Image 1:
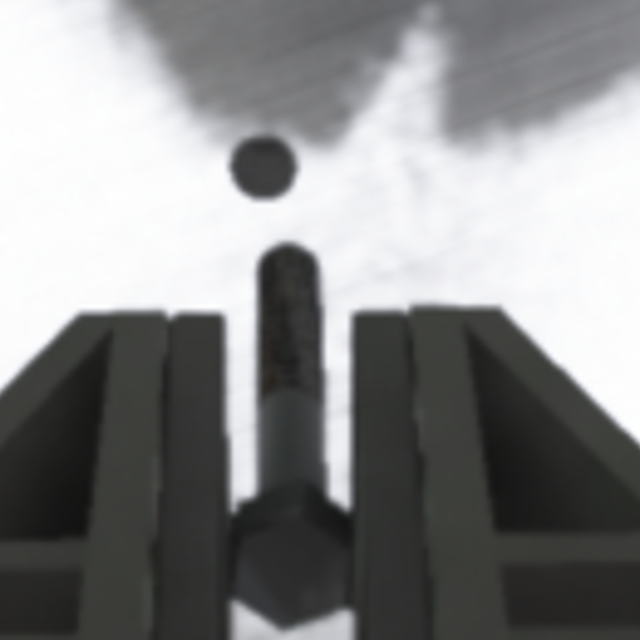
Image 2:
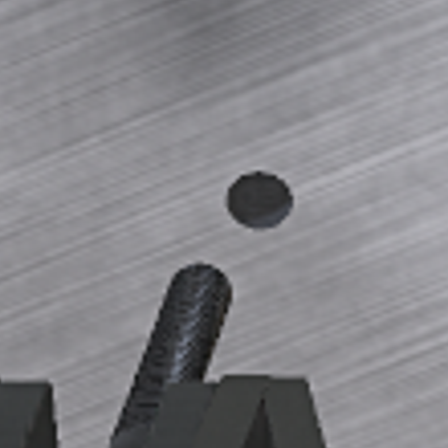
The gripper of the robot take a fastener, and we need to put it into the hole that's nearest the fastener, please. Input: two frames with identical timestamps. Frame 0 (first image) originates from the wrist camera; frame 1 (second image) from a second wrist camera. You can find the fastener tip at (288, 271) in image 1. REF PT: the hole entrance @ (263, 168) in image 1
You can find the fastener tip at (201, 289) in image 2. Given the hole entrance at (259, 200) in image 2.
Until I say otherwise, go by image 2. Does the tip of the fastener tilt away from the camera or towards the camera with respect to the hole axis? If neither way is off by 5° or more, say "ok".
ok
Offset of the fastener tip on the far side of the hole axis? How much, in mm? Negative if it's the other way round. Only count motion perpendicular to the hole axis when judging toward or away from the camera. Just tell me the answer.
0
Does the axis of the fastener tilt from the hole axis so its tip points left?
No
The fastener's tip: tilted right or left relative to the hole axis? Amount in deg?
Right, 5.1°
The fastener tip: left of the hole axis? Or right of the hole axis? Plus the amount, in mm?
Left, 2 mm
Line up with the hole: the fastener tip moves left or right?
Right
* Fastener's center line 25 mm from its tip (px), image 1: (291, 541)
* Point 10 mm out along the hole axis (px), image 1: (243, 250)
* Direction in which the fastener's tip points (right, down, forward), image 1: [-0.01, -0.44, 0.90]
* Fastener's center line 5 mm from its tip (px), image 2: (182, 342)
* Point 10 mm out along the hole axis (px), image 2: (244, 303)
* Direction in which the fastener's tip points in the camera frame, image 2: [0.00, -0.40, 0.92]
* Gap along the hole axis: 10 mm
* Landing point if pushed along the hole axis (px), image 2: (219, 186)
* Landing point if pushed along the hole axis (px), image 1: (306, 188)
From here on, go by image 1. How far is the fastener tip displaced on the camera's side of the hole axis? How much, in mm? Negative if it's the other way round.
0
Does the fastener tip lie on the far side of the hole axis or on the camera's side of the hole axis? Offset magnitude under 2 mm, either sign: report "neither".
neither
